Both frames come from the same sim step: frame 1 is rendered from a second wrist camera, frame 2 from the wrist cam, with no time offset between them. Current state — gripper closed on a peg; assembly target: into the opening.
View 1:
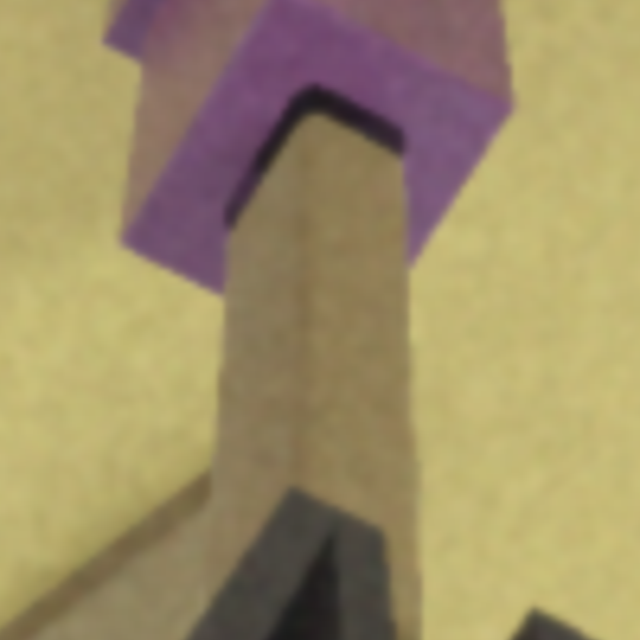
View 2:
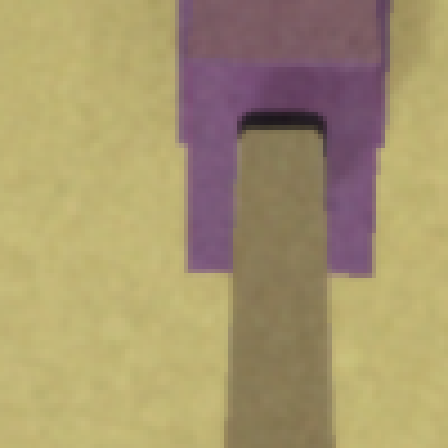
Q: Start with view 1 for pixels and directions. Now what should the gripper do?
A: It's lined up and straight, so slide it straight in.
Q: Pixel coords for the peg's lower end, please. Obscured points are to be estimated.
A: (315, 203)
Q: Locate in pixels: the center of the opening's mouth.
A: (314, 179)
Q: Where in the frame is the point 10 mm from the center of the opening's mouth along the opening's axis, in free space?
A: (313, 261)
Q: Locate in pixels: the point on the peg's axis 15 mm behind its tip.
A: (313, 333)
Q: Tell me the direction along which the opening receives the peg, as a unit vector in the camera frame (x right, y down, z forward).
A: [0.03, -0.42, 0.91]
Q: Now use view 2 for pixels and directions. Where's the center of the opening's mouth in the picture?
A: (281, 172)
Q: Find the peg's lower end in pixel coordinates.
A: (279, 185)
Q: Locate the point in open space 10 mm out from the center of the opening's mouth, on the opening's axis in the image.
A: (281, 227)
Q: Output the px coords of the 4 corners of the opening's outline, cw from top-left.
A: (237, 109), (328, 111), (325, 233), (235, 231)
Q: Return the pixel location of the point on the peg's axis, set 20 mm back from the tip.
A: (279, 305)
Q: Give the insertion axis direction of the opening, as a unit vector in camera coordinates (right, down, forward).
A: [0.03, -0.42, 0.91]
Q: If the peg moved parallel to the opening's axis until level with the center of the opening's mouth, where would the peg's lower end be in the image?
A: (280, 171)
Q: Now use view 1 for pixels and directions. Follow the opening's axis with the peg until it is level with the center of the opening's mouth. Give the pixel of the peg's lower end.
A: (315, 182)
